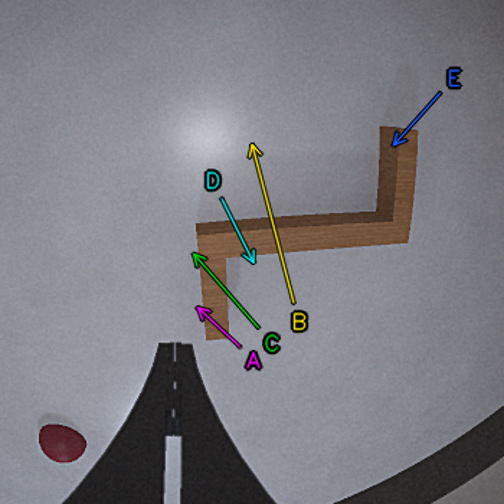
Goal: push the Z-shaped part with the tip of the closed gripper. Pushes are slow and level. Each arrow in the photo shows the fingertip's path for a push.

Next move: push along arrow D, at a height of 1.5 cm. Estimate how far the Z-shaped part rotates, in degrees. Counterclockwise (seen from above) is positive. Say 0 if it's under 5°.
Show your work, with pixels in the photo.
The push goes from (221, 198) to (253, 262).
In the photo, it goes mostly down.
The center of mass is at (309, 231).
The push's line passes left of the center of mass.
Pushing down, left of the center of mass, turns it counterclockwise.
Answer: 16
